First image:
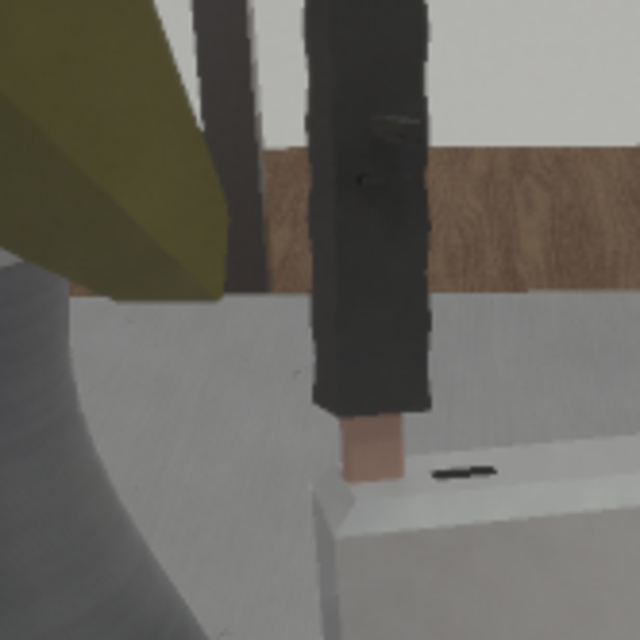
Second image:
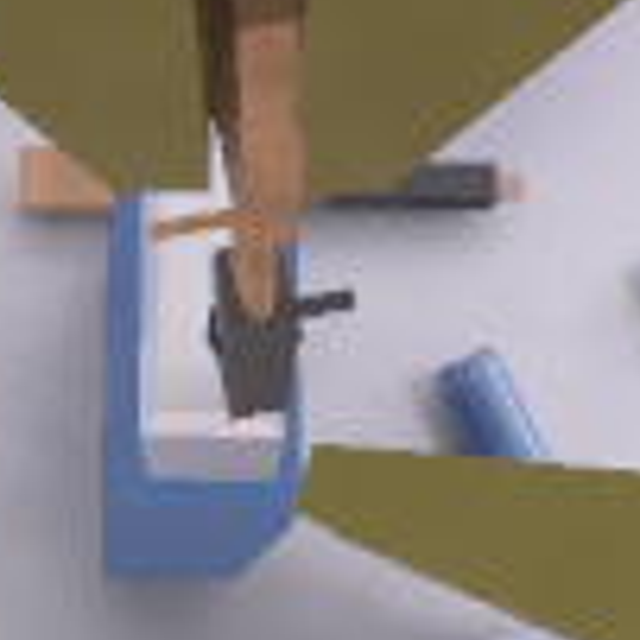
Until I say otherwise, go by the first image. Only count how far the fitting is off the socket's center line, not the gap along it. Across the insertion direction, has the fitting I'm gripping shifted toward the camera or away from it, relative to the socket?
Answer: It has shifted toward the camera.
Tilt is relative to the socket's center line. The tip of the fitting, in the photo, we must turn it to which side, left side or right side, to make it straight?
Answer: right
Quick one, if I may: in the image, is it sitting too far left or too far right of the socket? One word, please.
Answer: left
